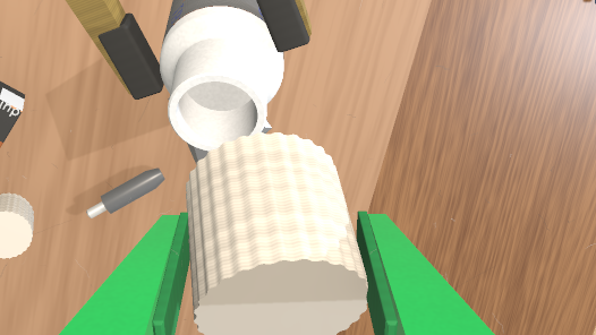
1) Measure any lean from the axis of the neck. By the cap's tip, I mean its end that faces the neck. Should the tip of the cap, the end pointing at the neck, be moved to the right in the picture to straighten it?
Yes

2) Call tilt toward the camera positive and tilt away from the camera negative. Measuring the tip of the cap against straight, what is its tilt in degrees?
+6°

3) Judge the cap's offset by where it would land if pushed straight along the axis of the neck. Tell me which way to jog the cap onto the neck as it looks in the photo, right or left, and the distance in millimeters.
Left, 9.2 millimeters

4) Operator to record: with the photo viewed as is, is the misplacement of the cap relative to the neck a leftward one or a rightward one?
Rightward

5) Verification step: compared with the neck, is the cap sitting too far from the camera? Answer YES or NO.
NO
